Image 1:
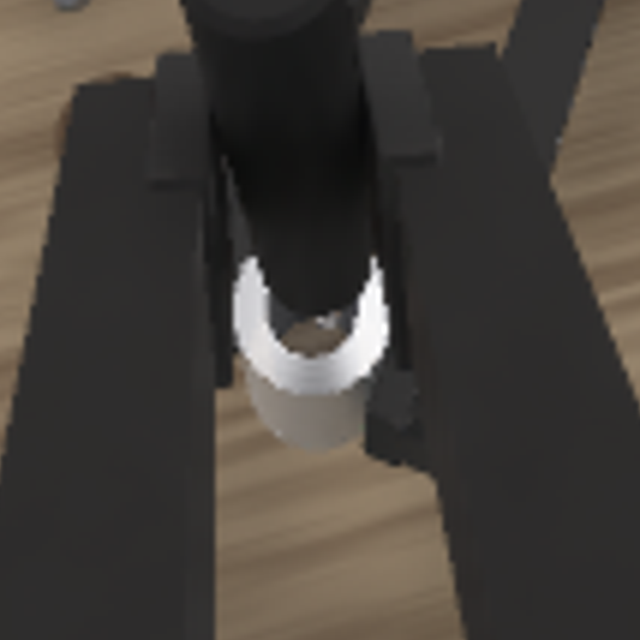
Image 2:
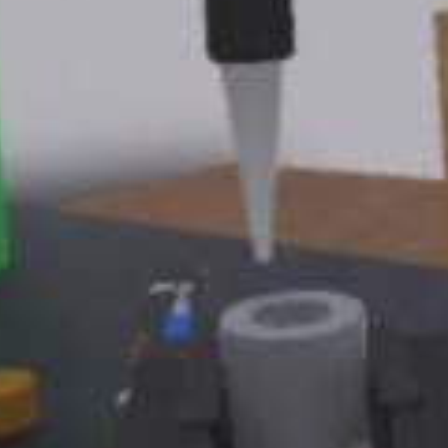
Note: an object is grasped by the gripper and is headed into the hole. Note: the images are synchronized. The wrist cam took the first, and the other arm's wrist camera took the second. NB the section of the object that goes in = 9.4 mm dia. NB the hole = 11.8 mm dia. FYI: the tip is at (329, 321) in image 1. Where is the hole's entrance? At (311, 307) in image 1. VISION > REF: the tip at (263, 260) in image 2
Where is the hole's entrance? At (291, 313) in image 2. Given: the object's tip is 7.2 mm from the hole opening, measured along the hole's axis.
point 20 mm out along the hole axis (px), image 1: (307, 259)
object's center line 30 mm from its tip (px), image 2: (251, 48)
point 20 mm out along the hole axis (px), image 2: (280, 171)
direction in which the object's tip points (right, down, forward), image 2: [0.06, 1.00, -0.02]
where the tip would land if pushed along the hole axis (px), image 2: (267, 310)
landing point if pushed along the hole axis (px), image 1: (330, 337)
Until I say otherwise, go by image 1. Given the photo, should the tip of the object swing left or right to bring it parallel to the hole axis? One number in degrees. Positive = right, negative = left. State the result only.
-1.9
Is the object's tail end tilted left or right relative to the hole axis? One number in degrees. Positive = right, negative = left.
-1.9
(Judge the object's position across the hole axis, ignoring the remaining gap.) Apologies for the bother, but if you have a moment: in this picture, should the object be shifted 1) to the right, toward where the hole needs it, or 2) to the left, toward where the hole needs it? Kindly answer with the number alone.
2
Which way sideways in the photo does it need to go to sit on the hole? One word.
left
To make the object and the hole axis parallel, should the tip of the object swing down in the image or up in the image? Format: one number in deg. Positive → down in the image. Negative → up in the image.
+1.3
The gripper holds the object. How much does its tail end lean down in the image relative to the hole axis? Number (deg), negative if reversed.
+1.3
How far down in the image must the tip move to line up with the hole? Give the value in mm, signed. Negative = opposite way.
-3.5
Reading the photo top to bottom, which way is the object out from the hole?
Toward the bottom
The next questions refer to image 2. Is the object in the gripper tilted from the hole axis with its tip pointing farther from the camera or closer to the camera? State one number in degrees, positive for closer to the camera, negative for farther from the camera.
+1.9
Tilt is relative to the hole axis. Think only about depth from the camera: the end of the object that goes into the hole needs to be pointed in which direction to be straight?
Away from the camera
